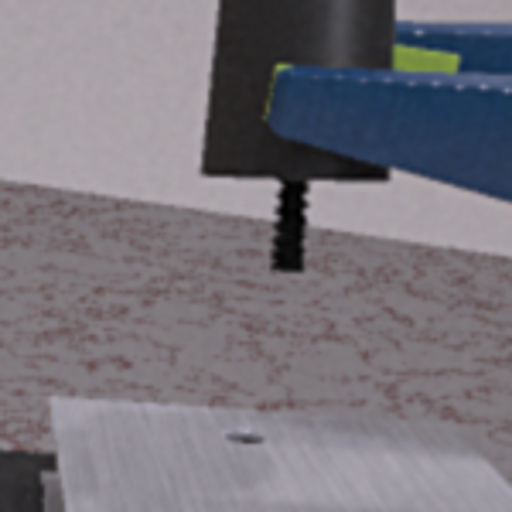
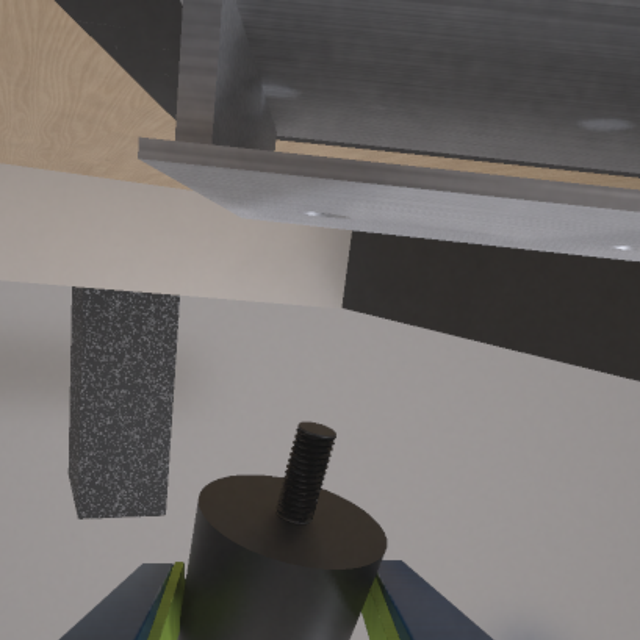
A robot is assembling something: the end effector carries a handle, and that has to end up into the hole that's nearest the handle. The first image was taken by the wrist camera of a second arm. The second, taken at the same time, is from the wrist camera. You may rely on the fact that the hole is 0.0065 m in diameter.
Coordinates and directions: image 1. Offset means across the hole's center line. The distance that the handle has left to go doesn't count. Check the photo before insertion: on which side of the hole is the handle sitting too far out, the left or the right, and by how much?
The right, 3 mm

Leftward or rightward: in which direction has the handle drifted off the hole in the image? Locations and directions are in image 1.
Rightward

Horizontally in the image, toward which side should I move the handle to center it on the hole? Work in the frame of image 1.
The left.

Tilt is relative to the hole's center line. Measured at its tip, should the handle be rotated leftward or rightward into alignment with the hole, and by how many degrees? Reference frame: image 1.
Leftward, 5°

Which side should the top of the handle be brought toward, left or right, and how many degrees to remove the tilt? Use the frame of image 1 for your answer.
Right, 5°

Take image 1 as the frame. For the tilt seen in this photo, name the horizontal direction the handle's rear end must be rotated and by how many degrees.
Right, 5°

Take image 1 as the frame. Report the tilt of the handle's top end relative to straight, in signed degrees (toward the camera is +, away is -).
-7°

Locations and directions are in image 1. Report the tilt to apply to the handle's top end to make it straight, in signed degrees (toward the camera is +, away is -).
+7°

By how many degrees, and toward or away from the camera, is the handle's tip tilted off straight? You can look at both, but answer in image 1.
7 degrees, toward the camera.

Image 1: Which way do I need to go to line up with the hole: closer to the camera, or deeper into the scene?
Deeper into the scene.

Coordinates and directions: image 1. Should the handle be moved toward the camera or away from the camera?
away from the camera

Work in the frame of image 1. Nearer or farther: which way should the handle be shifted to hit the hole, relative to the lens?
Farther
